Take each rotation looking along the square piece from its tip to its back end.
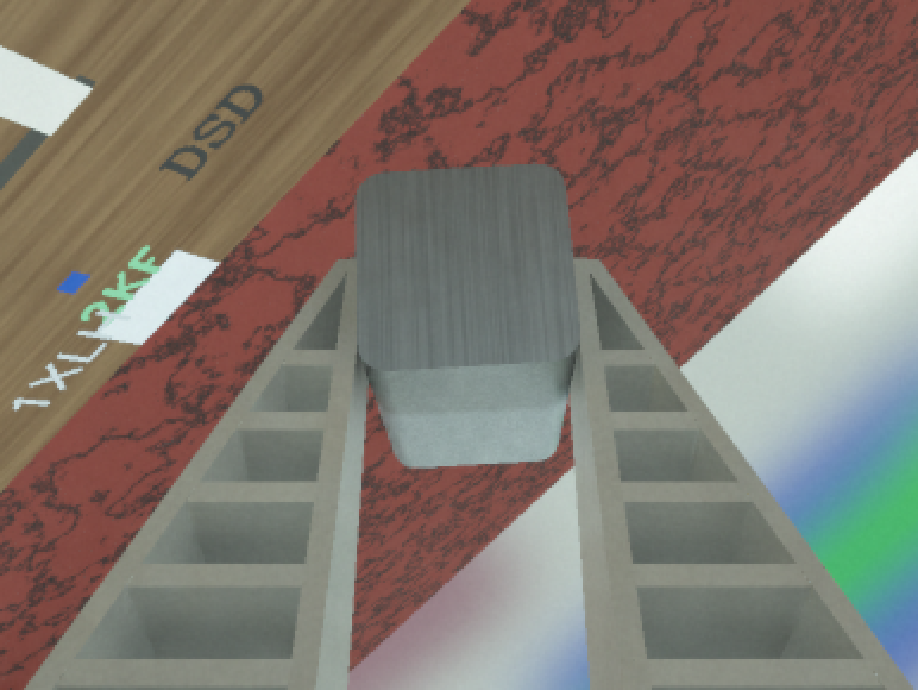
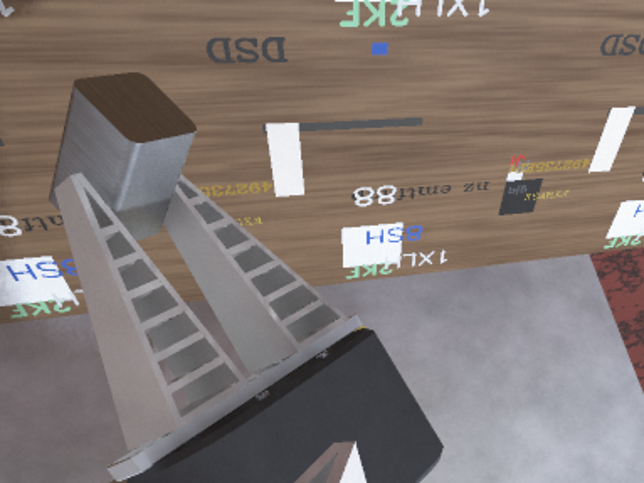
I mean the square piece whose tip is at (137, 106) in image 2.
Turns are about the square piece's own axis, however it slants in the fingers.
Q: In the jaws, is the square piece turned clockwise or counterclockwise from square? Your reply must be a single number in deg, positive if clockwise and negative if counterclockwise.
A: 3
